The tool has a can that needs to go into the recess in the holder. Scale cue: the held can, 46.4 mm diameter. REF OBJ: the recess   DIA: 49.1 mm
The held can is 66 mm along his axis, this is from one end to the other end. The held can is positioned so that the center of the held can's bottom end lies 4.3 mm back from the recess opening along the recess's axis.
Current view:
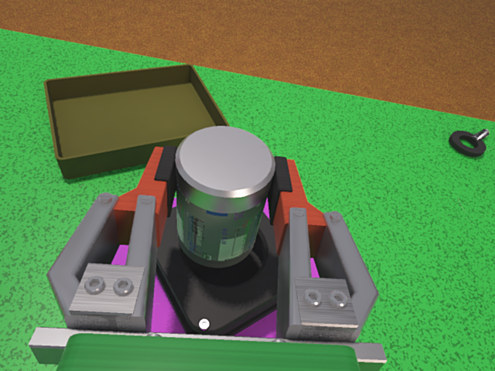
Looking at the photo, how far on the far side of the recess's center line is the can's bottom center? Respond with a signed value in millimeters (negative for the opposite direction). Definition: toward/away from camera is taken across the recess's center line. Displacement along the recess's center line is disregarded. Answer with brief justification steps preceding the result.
Bottom at (216, 234), recess at (224, 246)
Gap along the axis ≈ 4.3 mm
Pushed straight in, it lands at (216, 238)
Its miss has a component of 7.2 px to the far side
Scale that way ≈ 1.41 px/mm
Offset = 7.2 / 1.41 = 5.1 mm
=> 5.1
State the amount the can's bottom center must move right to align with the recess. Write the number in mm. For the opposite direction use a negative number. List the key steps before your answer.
Bottom at (216, 234), recess at (224, 246)
Gap along the axis ≈ 4.3 mm
Pushed straight in, it lands at (216, 238)
Its miss has a component of 9.8 px left
Scale that way ≈ 1.65 px/mm
Offset = 9.8 / 1.65 = 5.9 mm
=> 5.9
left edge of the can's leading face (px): (181, 229)
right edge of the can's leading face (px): (251, 239)
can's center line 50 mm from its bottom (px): (223, 178)
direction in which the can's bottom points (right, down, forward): [-0.13, 0.64, 0.75]
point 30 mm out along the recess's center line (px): (229, 217)
